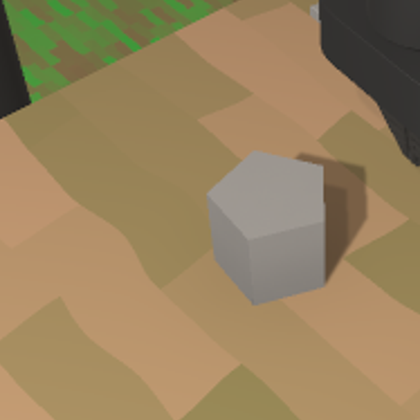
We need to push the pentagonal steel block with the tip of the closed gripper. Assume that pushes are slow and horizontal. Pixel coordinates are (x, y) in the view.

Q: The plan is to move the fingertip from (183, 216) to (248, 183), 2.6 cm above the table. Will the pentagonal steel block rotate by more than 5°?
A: Yes.
